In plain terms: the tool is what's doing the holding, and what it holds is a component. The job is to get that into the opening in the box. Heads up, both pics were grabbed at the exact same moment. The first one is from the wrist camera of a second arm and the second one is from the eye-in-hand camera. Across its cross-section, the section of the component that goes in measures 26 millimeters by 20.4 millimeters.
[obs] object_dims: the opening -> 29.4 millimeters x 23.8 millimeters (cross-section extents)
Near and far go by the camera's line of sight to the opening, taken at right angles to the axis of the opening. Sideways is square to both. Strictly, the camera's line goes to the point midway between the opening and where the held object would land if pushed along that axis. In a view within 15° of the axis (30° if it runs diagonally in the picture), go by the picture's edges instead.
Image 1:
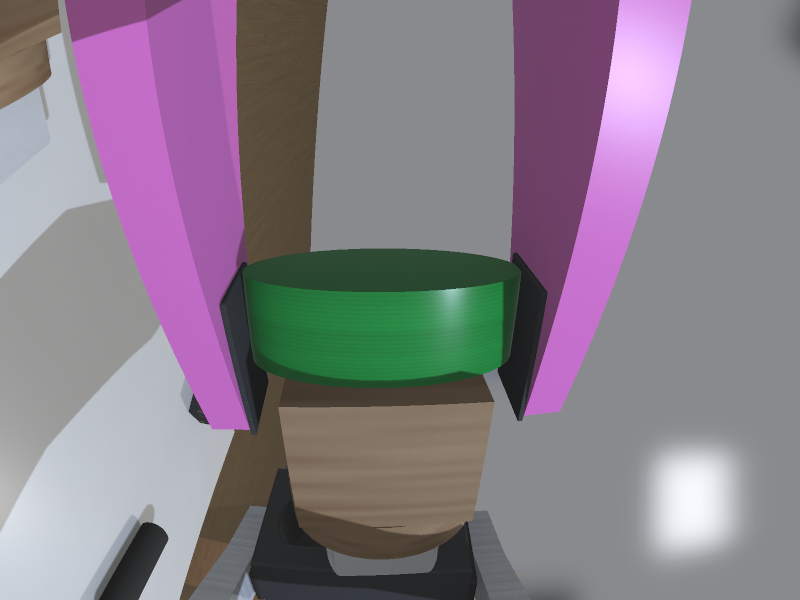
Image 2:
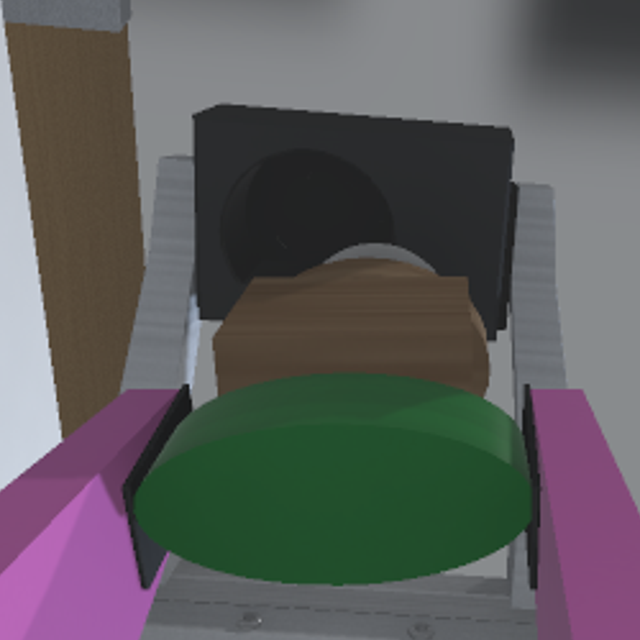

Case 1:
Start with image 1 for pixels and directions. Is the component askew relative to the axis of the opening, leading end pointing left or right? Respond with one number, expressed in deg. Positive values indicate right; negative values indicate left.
-1

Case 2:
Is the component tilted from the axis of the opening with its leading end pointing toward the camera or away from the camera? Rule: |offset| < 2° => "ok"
ok

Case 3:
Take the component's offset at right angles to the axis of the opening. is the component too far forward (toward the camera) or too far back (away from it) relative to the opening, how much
too far forward, 13.6 mm

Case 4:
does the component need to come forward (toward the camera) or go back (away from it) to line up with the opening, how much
back, 13.6 mm

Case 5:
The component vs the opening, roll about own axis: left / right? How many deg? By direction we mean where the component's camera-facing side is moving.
Right, 5°

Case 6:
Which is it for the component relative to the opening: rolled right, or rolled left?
Right
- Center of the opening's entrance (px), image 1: [335, 519]
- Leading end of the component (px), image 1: [382, 551]
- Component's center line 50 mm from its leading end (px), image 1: [382, 379]
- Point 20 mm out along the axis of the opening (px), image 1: [327, 466]
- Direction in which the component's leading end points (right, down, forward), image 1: [-0.02, 0.92, 0.40]
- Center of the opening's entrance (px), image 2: [308, 238]
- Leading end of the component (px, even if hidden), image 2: [377, 314]
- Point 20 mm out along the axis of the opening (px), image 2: [288, 268]
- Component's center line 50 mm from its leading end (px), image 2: [352, 431]
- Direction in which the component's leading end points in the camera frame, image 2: [-0.03, -0.37, 0.93]
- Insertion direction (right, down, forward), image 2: [-0.01, -0.37, 0.93]
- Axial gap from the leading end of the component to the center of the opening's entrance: 2.8 mm
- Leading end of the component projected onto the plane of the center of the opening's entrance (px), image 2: [379, 309]
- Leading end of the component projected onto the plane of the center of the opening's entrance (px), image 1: [382, 557]
